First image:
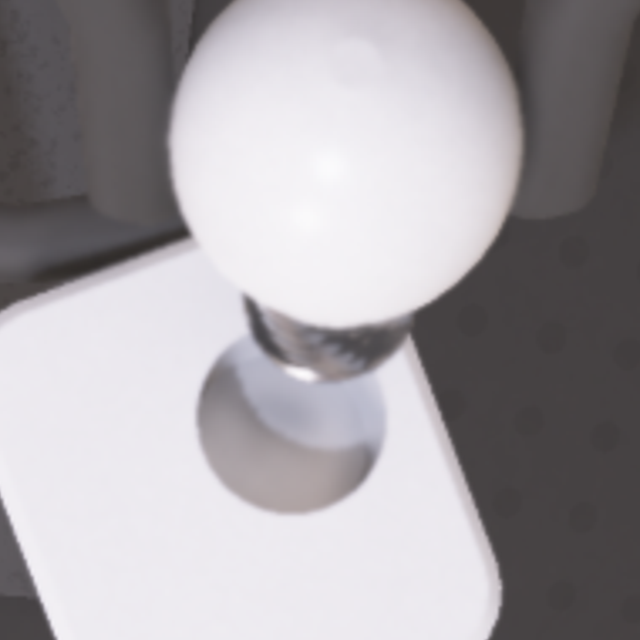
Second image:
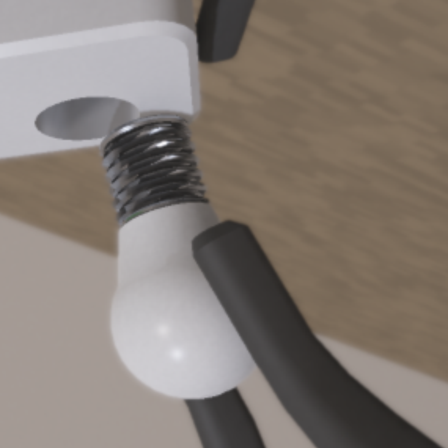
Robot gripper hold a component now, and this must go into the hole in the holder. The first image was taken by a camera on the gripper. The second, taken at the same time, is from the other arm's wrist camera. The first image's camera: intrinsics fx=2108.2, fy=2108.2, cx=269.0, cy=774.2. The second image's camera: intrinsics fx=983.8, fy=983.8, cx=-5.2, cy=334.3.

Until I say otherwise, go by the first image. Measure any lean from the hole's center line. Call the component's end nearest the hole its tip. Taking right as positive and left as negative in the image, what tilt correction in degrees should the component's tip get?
-4°

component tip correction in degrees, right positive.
-4

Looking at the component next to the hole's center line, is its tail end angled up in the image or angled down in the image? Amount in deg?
8 degrees up

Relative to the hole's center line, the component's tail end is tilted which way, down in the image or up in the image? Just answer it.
Up

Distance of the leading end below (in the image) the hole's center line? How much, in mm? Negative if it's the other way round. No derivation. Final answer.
-9.1

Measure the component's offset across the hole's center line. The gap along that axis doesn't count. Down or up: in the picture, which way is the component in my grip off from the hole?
up
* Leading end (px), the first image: [328, 300]
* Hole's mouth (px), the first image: [291, 419]
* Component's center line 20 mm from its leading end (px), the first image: [339, 198]
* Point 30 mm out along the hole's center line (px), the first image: [331, 348]
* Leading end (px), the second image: [143, 135]
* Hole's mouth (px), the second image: [87, 119]
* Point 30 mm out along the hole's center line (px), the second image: [101, 322]
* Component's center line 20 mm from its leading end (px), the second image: [175, 261]
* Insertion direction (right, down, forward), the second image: [-0.05, -0.98, 0.20]
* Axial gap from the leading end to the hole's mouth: 1.1 mm
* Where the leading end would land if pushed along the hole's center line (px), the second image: [142, 128]
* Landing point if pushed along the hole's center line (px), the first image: [326, 303]
